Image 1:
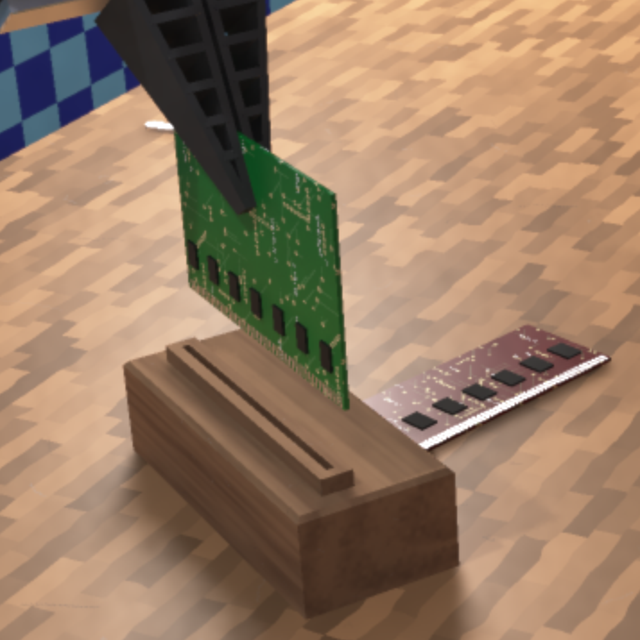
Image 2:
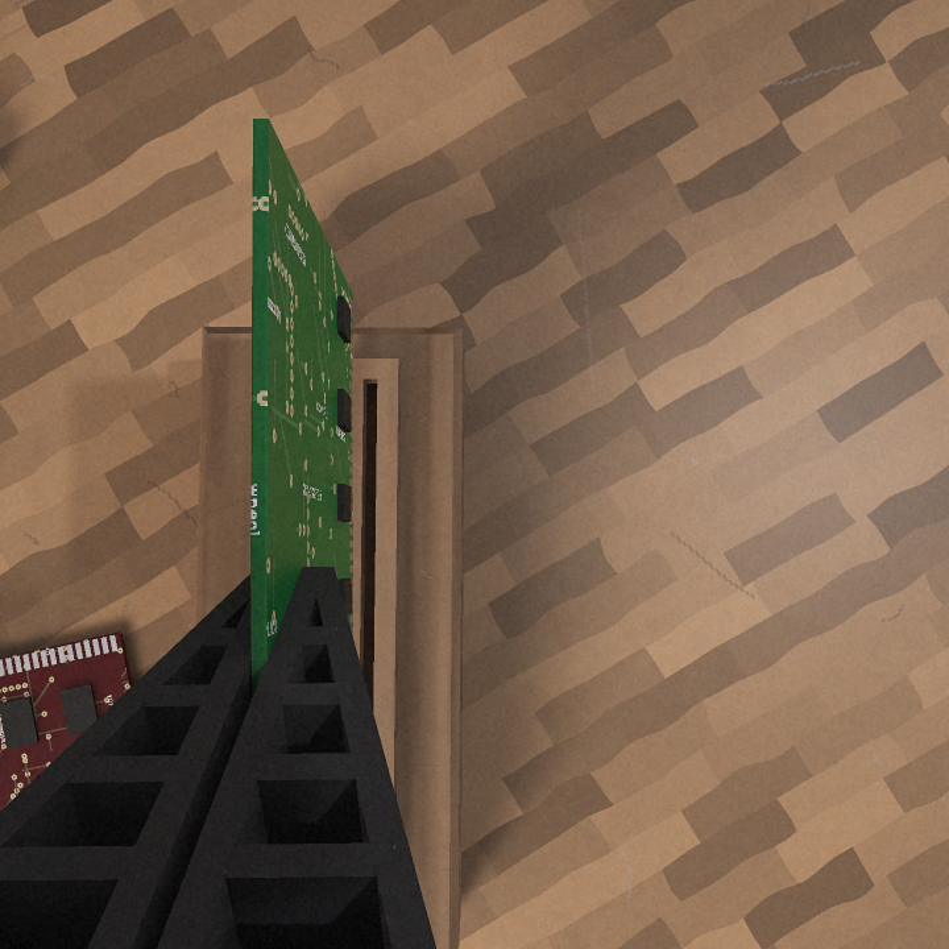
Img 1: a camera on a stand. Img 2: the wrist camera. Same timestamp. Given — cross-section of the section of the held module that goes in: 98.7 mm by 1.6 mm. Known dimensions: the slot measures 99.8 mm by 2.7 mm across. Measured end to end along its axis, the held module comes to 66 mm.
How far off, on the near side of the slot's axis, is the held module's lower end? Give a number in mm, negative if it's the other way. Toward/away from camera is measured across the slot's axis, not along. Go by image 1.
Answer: +10

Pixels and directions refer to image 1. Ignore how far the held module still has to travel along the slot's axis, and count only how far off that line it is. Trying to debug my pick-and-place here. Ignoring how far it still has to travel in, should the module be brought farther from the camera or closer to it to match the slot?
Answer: Farther

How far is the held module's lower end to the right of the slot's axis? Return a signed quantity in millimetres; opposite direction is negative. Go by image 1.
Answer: +5

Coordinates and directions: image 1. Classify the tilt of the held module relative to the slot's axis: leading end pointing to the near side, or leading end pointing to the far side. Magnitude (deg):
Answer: 1° to the far side

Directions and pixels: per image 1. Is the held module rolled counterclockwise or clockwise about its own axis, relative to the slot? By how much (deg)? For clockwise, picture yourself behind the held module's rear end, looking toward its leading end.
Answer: 1° counterclockwise

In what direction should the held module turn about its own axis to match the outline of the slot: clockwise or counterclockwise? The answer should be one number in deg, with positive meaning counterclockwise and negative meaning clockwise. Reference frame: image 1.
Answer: -1

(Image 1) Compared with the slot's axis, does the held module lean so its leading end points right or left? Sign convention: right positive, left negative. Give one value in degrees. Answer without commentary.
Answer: 0
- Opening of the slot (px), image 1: (253,403)
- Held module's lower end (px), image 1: (264,344)
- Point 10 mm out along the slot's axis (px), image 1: (250,374)
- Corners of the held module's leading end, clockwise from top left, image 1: (192,290), (197,289), (345,406), (340,407)
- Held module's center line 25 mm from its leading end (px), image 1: (258,269)
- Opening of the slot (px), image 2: (367,642)
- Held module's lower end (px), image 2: (348,589)
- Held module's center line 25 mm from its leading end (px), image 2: (324,596)
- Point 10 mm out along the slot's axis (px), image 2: (360,648)
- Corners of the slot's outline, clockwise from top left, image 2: (363,387), (377,387), (371,905), (356,904)
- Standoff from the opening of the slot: 24 mm
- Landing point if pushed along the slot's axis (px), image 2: (365,581)
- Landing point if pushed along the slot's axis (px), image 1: (271,417)

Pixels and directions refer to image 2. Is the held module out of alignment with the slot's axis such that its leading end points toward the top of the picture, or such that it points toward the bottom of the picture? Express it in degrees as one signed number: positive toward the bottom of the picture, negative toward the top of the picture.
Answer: +1

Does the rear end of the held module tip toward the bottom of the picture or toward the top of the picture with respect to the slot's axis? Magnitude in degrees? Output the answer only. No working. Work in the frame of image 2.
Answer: 1° up
